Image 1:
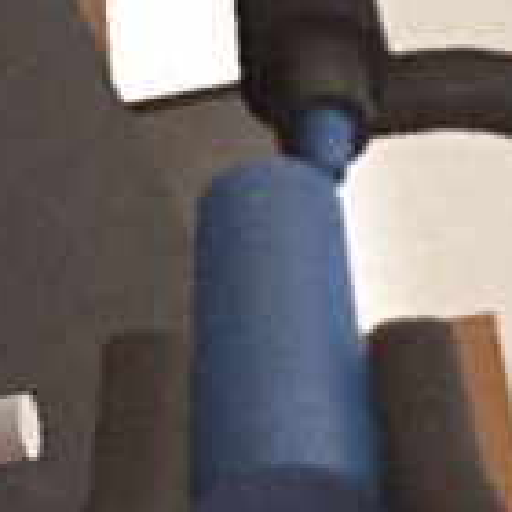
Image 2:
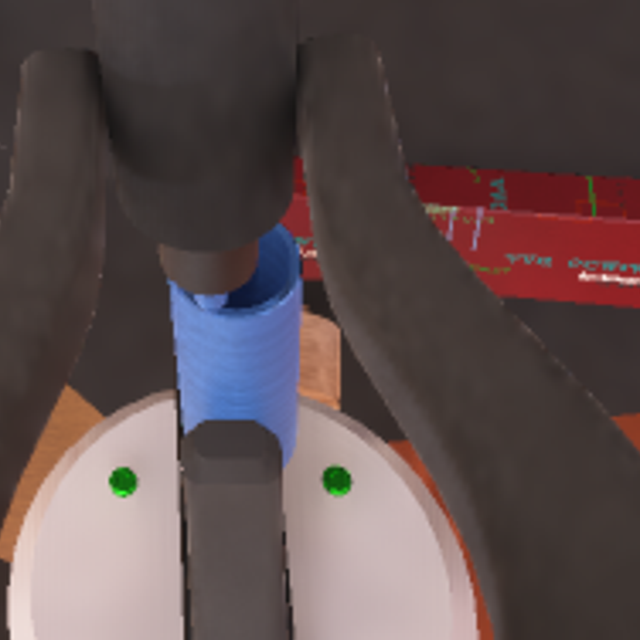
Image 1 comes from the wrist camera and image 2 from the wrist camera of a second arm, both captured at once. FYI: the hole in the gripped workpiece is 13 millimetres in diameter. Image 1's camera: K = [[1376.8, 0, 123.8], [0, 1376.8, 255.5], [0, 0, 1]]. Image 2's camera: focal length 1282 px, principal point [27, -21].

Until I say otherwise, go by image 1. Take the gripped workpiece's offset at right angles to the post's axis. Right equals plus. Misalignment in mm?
-6.7 mm
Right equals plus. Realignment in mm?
6.7 mm
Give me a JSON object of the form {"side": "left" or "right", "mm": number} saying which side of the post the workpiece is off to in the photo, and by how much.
{"side": "left", "mm": 6.7}
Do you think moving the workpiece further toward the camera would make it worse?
No
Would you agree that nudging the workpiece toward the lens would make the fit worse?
No
